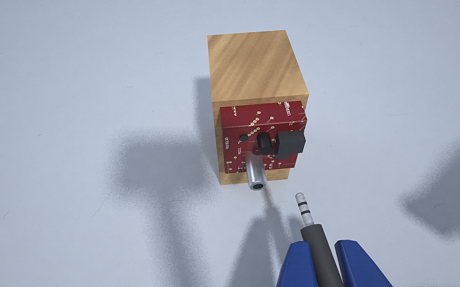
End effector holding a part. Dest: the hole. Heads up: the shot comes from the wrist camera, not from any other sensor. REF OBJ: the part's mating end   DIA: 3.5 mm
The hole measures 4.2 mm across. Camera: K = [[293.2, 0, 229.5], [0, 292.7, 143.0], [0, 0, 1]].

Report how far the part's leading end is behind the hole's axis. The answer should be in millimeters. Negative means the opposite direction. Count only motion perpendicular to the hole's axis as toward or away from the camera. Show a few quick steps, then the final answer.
Tip at [298, 193], hole at [258, 186]
Gap along the axis ≈ 3.8 mm
Pushed straight in, it lands at [296, 185]
Its miss has a component of 6.4 px away from the viewer
Scale that way ≈ 1.18 px/mm
Offset = 6.4 / 1.18 = 5.4 mm
=> 5.4
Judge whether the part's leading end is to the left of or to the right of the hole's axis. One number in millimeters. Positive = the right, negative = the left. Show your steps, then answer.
Tip at [298, 193], hole at [258, 186]
Gap along the axis ≈ 3.8 mm
Pushed straight in, it lands at [296, 185]
Its miss has a component of 38.0 px to the right
Scale that way ≈ 2.5 px/mm
Offset = 38.0 / 2.5 = 15.2 mm
=> 15.2
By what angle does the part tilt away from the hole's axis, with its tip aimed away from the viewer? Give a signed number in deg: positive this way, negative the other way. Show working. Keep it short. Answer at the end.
Tip at [298, 193]
30 mm back along its center line: [326, 273]
If it were straight, that would be at [319, 273]
The difference has a component of 2.0 px away from the viewer
At about 0.69 px/mm, that's 2.0 / 0.69 = 2.9 mm
Its back end leans asin(2.9 / 30) = 6° that way, so its tip points toward the viewer
=> -6
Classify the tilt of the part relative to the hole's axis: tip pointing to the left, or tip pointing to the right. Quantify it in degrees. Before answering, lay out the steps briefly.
Tip at [298, 193]
30 mm back along its center line: [326, 273]
If it were straight, that would be at [319, 273]
The difference has a component of 7.4 px to the right
At about 3.0 px/mm, that's 7.4 / 3.0 = 2.5 mm
Its back end leans asin(2.5 / 30) = 5° that way, so its tip points to the left
=> 5 degrees left
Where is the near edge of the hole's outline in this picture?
[257, 183]
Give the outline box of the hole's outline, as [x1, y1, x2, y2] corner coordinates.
[252, 183, 263, 189]
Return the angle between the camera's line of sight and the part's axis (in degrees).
70
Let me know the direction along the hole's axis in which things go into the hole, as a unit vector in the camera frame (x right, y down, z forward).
[-0.09, -0.79, 0.61]
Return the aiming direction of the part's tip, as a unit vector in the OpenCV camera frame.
[-0.19, -0.82, 0.54]
